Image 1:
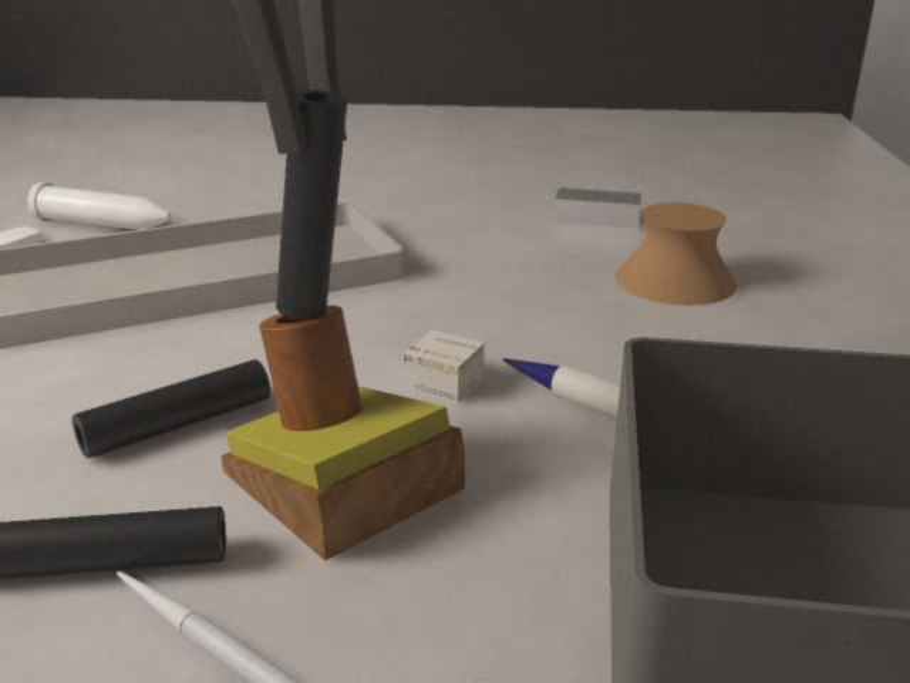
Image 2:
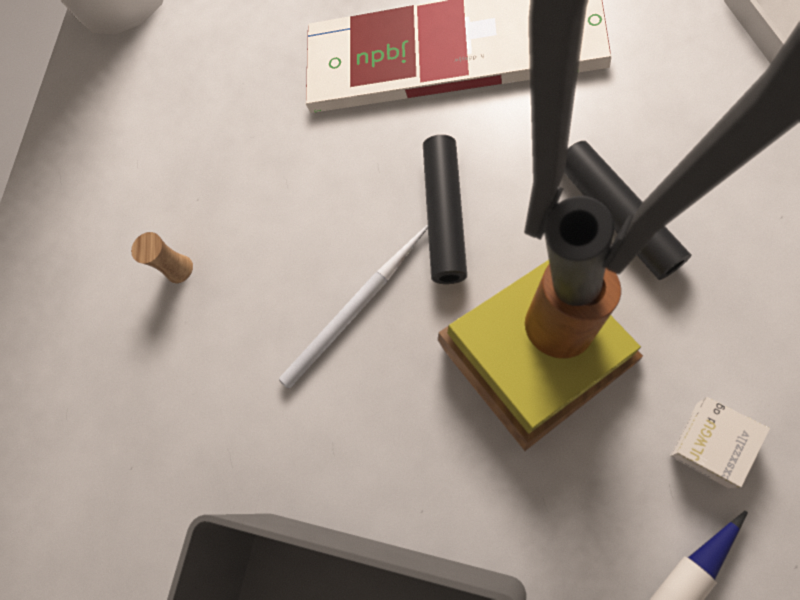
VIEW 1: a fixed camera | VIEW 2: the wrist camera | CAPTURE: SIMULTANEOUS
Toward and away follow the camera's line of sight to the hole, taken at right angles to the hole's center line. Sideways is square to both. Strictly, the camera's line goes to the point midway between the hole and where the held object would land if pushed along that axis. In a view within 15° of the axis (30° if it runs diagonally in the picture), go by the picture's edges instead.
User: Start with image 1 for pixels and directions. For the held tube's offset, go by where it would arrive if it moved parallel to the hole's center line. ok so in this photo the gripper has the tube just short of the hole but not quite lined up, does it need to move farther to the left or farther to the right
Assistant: farther to the left

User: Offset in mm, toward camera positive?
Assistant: 3 mm

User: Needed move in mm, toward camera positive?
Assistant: -3 mm

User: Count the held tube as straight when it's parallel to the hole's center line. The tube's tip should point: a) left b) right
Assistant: b

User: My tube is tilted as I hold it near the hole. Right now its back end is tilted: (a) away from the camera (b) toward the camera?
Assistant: b

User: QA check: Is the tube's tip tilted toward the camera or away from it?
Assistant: The tip is tilted 18° away from the camera.

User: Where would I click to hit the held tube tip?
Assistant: x=301, y=307

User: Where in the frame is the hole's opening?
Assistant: x=300, y=316

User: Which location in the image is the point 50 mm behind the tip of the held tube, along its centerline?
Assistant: x=311, y=184

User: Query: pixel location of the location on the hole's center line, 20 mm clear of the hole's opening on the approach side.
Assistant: x=289, y=265

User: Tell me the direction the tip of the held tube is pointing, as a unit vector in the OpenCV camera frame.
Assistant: [-0.15, 0.86, 0.49]

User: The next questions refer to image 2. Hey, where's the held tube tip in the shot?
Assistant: x=577, y=282

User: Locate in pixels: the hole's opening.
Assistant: x=582, y=284

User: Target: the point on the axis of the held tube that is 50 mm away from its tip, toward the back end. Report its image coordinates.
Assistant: x=577, y=253

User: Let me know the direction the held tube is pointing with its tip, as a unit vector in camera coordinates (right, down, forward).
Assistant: [0.26, 0.17, 0.95]

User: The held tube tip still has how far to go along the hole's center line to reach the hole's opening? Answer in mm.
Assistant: 4 mm

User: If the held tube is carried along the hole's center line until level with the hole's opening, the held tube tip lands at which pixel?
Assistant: x=574, y=287

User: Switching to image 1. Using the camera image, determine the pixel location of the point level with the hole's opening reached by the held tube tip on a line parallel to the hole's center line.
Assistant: x=303, y=317

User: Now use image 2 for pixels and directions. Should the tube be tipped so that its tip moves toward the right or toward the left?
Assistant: Its tip should move toward the left.
